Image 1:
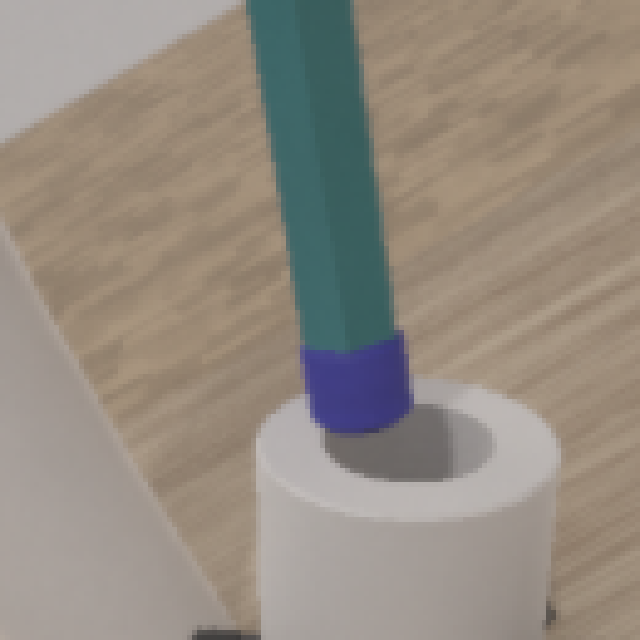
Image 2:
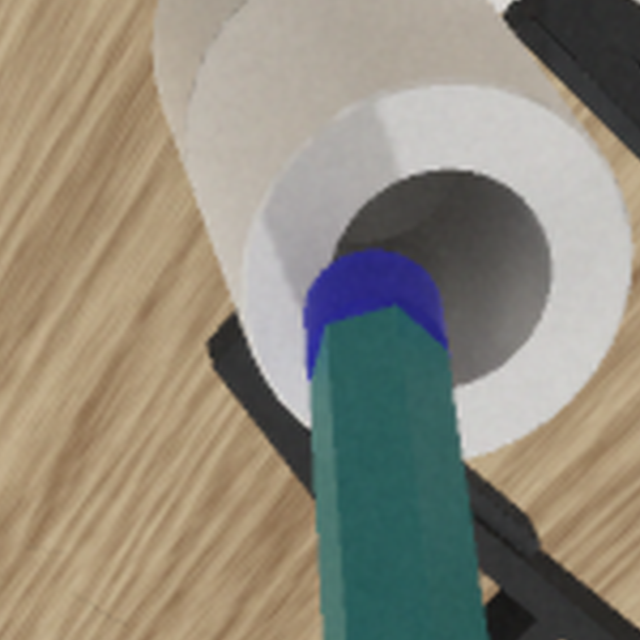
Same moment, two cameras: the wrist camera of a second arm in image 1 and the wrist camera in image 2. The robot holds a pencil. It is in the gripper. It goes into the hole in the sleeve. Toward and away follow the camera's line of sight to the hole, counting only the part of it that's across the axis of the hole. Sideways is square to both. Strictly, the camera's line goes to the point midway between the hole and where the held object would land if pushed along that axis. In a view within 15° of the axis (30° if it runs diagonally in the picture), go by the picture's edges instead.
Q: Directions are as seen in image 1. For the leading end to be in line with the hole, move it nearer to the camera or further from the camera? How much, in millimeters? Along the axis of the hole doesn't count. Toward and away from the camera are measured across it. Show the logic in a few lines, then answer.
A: Image 1: leading end at (363, 418), hole at (408, 441)
Image 2: leading end at (372, 308), hole at (440, 283)
Let g be the gap along the axis, d the offset away from image 1's camera, and s the offset to the right in image 1
s ≈ -4.5 mm
In image 1 it looks 2.1 mm out along the axis: 0.89 g + 0.46 d + 0.01 s = 2.1
In image 2 it looks -0.9 mm out along the axis: 0.44 g - 0.85 d - 0.3 s = -0.9
Solving: g = 0.8 mm, d = 3.1 mm
=> 3.1 mm nearer
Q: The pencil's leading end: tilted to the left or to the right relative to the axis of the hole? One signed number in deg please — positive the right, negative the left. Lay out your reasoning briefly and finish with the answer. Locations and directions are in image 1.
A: Leading end at (363, 418)
30 mm back along its center line: (317, 109)
If it were straight, that would be at (368, 111)
The difference has a component of 52.5 px to the left
At about 11.22 px/mm, that's 52.5 / 11.22 = 4.7 mm
Its back end leans asin(4.7 / 30) = 9° that way, so its leading end points to the right
=> 9
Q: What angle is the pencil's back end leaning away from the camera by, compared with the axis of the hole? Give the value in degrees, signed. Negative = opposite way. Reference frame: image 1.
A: 3
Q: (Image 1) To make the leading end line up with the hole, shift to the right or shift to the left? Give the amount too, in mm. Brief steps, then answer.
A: Leading end at (363, 418), hole at (408, 441)
Gap along the axis ≈ 0.8 mm
Pushed straight in, it lands at (363, 425)
Its miss has a component of 46.0 px to the left
Scale that way ≈ 10.14 px/mm
Offset = 46.0 / 10.14 = 4.5 mm
=> 4.5 mm right
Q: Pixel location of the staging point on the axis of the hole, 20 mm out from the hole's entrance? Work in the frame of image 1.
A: (415, 244)
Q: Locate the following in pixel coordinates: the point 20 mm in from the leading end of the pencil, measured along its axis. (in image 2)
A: (386, 452)
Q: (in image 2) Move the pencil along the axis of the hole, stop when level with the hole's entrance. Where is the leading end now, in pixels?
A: (370, 304)
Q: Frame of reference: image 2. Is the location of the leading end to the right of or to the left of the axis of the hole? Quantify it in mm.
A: 5.3 mm left
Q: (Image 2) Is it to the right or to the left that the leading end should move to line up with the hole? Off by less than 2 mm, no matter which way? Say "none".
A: Right
